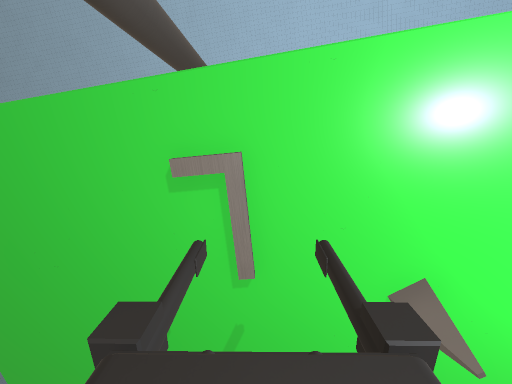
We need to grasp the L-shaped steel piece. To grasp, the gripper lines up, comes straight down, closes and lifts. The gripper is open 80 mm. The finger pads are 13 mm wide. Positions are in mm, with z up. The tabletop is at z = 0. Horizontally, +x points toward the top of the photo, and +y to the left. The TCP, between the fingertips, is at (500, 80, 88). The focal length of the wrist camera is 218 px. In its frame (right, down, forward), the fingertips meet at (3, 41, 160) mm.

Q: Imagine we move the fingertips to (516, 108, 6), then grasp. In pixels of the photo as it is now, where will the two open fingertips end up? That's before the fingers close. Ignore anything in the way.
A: (198, 196) and (271, 195)

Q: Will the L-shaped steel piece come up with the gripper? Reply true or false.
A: true

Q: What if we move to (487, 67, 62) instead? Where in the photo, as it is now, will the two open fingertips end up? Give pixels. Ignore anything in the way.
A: (229, 245) and (322, 245)

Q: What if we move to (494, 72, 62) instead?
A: (222, 238) and (316, 238)
